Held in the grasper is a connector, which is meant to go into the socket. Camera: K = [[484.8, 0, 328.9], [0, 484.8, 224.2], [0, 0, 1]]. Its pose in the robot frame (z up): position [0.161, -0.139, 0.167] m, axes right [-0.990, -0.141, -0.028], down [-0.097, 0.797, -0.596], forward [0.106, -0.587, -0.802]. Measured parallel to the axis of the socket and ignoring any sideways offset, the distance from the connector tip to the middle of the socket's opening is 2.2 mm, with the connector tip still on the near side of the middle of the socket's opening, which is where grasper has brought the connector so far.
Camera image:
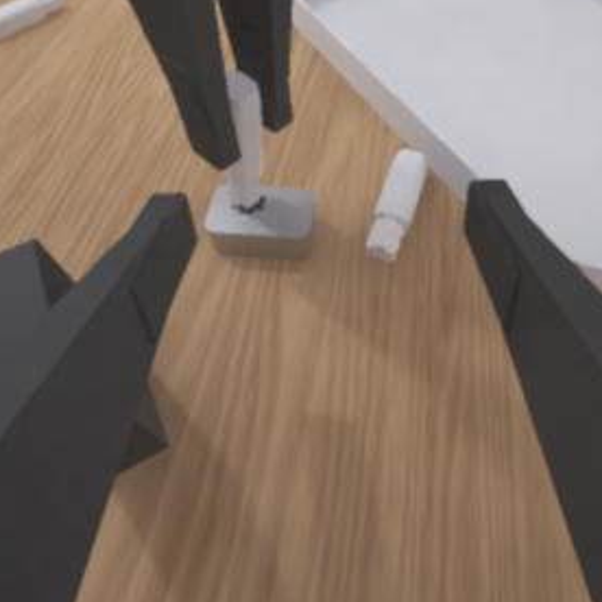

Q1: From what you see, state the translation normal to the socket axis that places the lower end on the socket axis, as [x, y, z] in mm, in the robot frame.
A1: [-1.9, 0.8, 0.0]
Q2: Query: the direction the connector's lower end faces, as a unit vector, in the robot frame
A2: [0.11, 0.03, -0.99]
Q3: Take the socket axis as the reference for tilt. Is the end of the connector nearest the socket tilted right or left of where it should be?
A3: left
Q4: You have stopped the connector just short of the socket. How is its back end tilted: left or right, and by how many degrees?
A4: Right, 6°
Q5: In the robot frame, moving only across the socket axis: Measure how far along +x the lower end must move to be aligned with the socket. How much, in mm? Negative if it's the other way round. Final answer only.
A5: -1.9
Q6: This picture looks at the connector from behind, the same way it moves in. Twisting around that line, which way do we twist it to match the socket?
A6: Counterclockwise.
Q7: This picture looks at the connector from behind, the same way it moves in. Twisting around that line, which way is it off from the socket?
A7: Clockwise.
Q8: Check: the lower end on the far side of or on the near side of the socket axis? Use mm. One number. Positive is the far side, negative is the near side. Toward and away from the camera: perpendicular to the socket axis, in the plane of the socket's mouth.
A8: 1.5
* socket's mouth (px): x=248, y=202
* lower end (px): x=243, y=196
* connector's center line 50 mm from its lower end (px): x=235, y=94
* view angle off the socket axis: 41°
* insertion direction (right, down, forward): [0.03, 0.60, 0.80]
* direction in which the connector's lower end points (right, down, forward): [-0.08, 0.61, 0.79]
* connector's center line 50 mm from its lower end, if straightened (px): x=217, y=95
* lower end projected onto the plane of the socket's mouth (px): x=244, y=200
